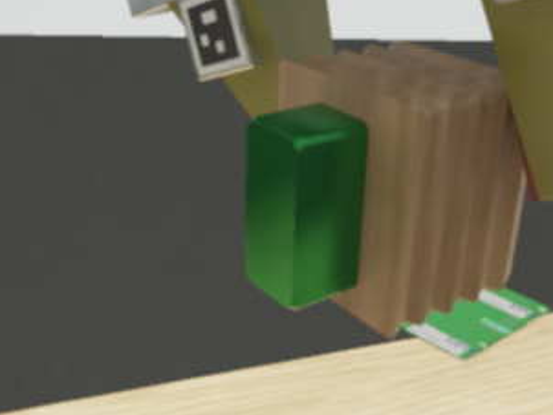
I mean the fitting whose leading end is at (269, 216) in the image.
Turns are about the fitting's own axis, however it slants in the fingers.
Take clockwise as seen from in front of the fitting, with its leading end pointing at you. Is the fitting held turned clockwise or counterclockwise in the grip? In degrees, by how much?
Clockwise, 22°
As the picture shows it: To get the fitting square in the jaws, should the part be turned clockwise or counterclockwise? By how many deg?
Counterclockwise, 22°
